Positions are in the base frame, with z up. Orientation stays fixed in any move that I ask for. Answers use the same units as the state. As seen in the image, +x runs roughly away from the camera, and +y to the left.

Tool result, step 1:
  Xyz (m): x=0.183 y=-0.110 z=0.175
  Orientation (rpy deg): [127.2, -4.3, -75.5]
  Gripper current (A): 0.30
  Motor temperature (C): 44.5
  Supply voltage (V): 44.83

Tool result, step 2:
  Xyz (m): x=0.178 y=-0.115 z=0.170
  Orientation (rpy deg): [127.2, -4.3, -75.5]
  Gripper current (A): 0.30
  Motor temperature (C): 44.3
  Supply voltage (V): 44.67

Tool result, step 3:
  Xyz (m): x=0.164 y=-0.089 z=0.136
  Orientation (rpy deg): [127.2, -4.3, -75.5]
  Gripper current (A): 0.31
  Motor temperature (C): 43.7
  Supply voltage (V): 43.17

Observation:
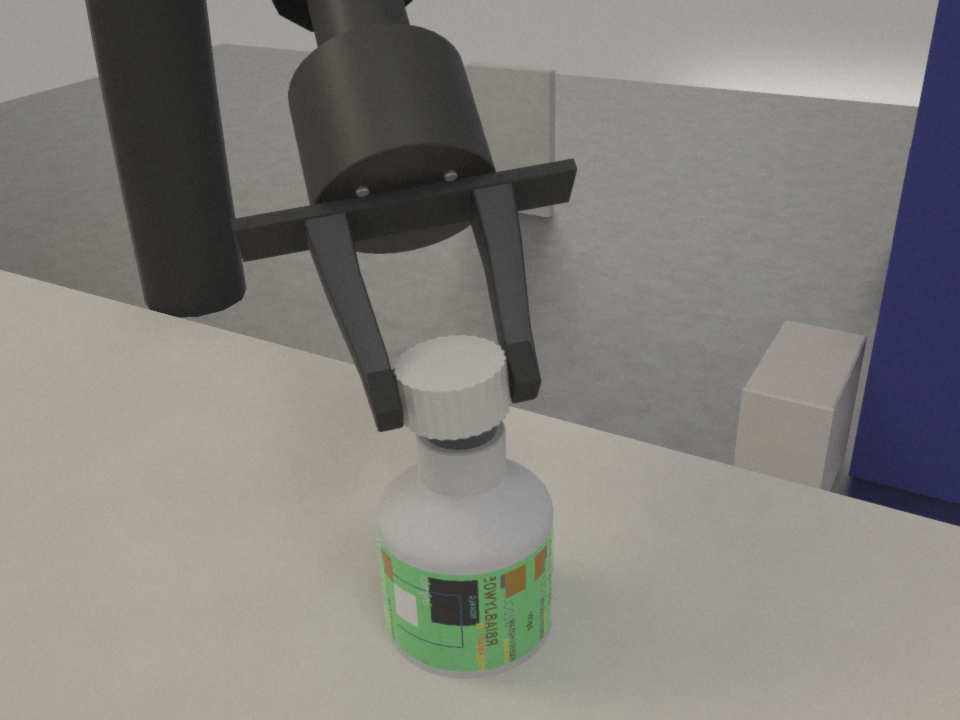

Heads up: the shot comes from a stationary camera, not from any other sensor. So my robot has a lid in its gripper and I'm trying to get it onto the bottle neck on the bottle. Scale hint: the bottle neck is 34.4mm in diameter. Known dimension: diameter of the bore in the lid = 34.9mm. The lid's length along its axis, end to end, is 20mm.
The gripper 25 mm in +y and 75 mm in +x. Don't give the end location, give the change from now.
x=0.075 y=0.025 z=0.000

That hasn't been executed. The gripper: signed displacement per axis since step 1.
x=-0.019 y=0.021 z=-0.039
